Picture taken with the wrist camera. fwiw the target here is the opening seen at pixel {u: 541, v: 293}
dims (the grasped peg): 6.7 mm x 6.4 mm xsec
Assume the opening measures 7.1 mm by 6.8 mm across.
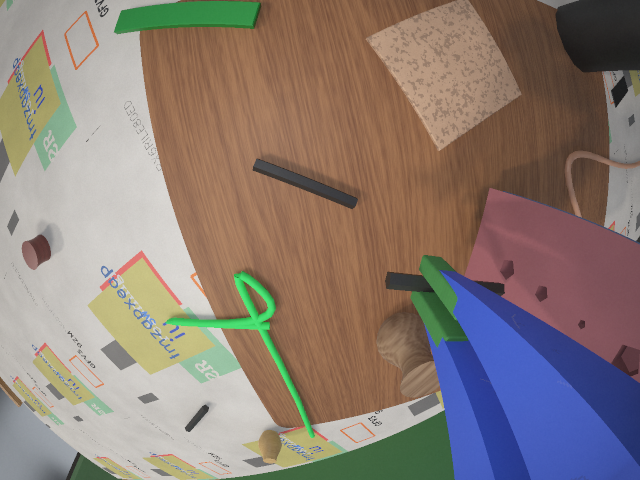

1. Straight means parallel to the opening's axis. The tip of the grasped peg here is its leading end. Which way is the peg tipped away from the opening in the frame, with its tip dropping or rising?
dropping
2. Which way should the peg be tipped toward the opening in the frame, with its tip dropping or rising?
rising
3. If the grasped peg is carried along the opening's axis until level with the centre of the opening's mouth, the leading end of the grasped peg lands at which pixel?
(511, 289)
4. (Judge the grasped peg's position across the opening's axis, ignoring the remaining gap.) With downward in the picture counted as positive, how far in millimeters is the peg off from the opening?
-1.5 mm
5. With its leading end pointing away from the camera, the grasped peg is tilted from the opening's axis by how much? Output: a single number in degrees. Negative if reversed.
-5
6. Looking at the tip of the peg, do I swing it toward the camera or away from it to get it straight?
Away
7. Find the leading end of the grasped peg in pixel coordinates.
(500, 289)
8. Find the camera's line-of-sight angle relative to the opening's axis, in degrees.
34
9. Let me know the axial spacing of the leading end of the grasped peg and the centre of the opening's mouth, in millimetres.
8.3
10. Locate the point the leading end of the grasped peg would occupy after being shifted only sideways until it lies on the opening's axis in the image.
(530, 293)
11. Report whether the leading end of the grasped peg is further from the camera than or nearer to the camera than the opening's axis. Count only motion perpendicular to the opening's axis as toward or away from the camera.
further
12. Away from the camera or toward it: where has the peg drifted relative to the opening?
Away from it
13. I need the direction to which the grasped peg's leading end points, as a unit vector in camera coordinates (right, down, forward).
[0.99, 0.13, 0.06]
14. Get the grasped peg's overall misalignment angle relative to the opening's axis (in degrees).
6
